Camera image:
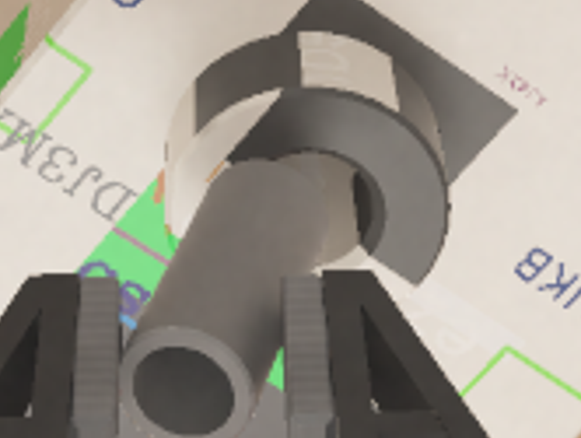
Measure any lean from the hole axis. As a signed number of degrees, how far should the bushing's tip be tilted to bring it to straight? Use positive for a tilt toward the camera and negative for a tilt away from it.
+2°
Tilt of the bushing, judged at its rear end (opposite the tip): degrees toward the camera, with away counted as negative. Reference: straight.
2°
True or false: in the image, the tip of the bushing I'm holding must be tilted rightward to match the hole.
False
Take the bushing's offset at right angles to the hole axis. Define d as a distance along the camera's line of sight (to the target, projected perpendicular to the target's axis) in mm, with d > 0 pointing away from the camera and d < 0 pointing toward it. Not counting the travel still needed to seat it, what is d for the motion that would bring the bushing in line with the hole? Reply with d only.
1.8
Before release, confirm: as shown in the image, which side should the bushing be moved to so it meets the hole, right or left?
Right
